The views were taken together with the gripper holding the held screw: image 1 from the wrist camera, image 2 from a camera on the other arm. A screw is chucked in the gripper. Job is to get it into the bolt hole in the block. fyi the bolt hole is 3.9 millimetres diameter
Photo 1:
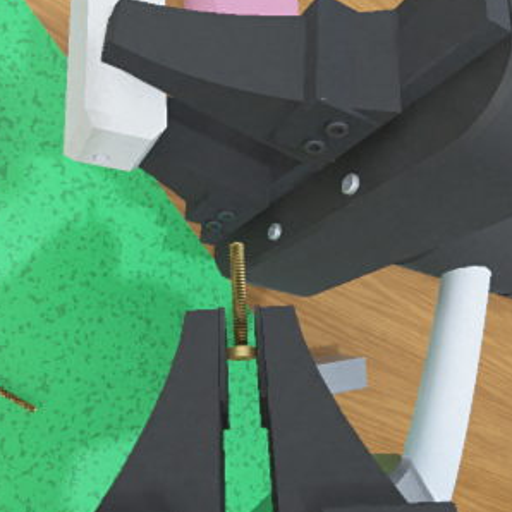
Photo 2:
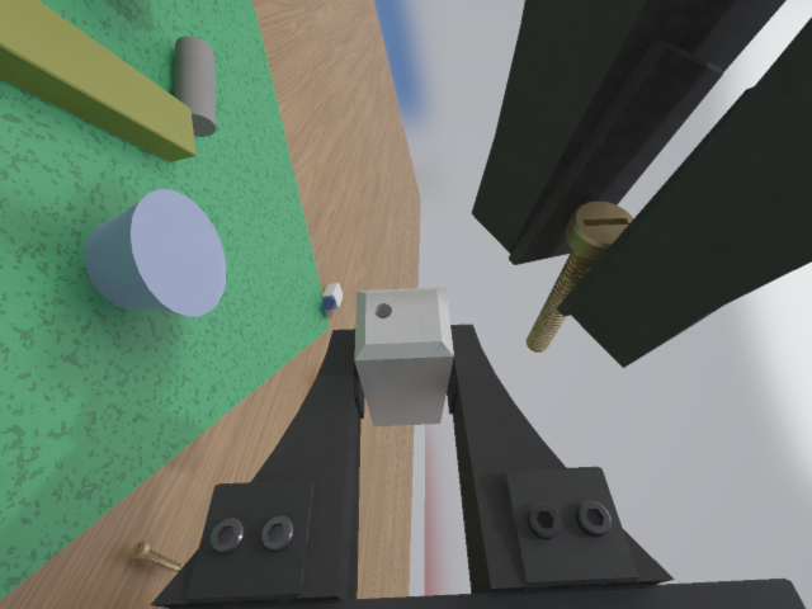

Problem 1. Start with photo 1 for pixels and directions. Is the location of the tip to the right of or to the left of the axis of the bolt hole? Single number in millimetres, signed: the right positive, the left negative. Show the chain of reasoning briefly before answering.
Tip at [236, 245], bolt hole at [101, 157]
Gap along the axis ≈ 25.9 mm
Pushed straight in, it lands at [230, 131]
Its miss has a component of 129.9 px to the right
Scale that way ≈ 4.5 px/mm
Offset = 129.9 / 4.5 = 28.9 mm
Answer: 28.9
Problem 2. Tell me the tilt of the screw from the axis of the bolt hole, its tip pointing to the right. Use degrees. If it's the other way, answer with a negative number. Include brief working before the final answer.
Tip at [236, 245]
20 mm back along its center line: [241, 343]
If it were straight, that would be at [241, 343]
The difference has a component of 0.1 px to the left
At about 5.16 px/mm, that's 0.1 / 5.16 = 0.0 mm
Its rear end leans asin(0.0 / 20) = 0° that way
Answer: 0
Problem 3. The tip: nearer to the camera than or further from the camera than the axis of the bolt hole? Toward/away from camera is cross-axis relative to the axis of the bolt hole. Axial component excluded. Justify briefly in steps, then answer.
Photo 1: tip at [236, 245], bolt hole at [101, 157]
Photo 2: tip at [536, 343], bolt hole at [383, 310]
Let g be the gap along the axis, d the offset away from photo 1's camera, and s the offset to the right in photo 1
s ≈ 28.9 mm
In photo 1 it looks 15.3 mm out along the axis: 0.88 g + 0.47 d - 0.06 s = 15.3
In photo 2 it looks 20.0 mm across the axis (right is positive): -0.96 d + 0.28 s = 20.0
Solving: g = 26.0 mm, d = -12.4 mm
Answer: Nearer
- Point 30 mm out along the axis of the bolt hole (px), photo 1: [97, 282]
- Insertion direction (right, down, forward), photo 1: [-0.04, -0.96, 0.28]
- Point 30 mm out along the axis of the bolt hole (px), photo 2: [371, 209]
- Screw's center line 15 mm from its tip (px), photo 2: [574, 277]
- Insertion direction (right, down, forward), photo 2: [0.01, 0.54, 0.84]
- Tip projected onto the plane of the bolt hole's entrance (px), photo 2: [501, 406]
